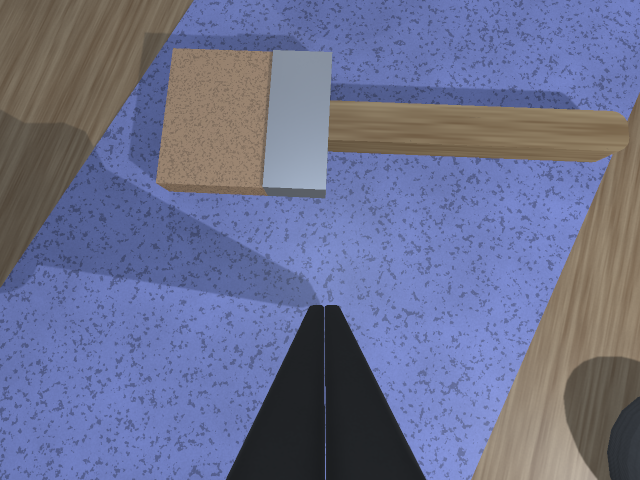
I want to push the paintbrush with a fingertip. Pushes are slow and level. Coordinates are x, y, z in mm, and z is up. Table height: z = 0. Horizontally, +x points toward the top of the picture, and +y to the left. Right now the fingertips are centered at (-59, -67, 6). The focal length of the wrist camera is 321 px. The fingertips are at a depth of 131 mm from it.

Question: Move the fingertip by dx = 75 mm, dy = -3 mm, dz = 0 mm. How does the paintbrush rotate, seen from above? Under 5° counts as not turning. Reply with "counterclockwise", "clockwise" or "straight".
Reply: straight
